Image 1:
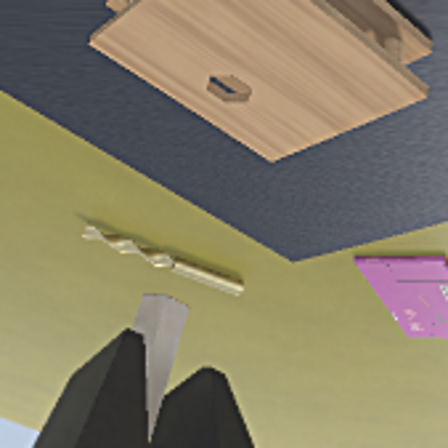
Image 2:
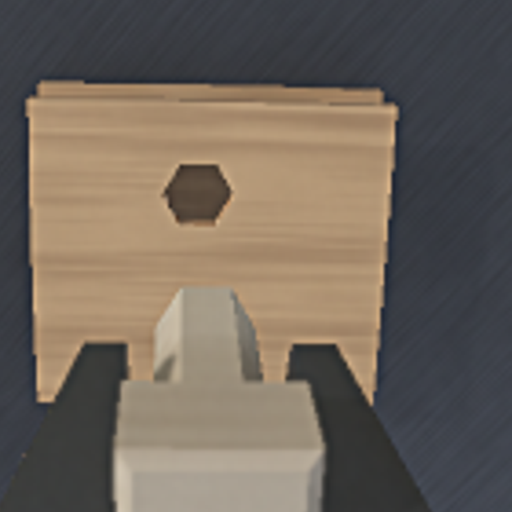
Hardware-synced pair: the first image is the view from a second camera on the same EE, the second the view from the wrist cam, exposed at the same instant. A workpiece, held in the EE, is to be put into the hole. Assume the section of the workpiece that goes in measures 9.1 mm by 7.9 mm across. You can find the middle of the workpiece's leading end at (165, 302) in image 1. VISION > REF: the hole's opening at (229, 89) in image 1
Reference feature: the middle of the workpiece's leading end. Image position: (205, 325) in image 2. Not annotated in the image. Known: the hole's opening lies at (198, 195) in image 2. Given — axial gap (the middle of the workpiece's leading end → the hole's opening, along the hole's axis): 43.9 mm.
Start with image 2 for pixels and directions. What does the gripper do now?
It's lined up and straight, so slide it straight in.

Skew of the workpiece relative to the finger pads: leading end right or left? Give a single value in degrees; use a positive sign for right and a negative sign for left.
0
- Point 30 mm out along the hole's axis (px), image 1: (188, 228)
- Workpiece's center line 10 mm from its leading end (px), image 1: (148, 358)
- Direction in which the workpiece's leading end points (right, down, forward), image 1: [0.28, -0.83, 0.47]
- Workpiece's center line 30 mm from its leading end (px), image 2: (215, 497)
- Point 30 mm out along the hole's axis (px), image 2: (202, 274)
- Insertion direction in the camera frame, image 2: [-0.08, -0.34, 0.94]
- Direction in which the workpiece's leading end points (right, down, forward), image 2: [-0.08, -0.33, 0.94]
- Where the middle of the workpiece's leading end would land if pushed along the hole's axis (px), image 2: (198, 194)
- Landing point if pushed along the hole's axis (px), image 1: (228, 89)
